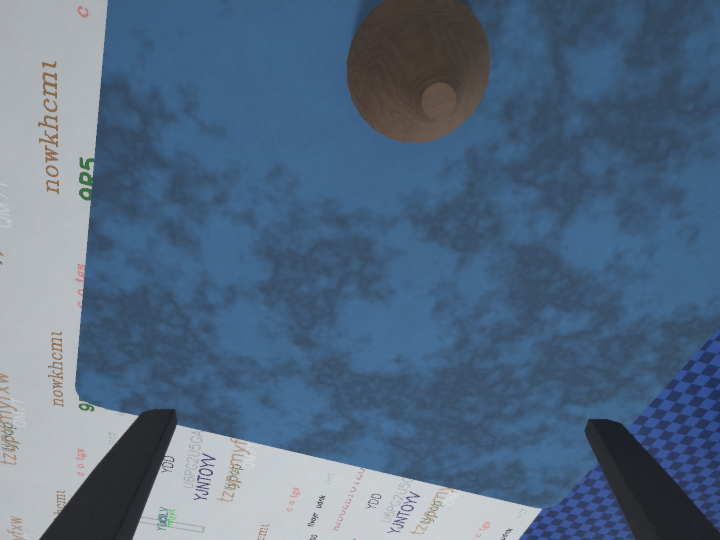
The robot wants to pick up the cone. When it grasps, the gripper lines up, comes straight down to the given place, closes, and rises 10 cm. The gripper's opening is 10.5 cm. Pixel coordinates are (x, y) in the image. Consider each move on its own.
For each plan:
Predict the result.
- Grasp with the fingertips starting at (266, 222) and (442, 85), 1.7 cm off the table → A finger hits the cone on the way in.
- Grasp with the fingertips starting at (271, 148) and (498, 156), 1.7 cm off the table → The fingers miss it, and close on air.
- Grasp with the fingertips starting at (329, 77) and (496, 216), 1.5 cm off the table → A finger catches its edge, and pushes it aside.
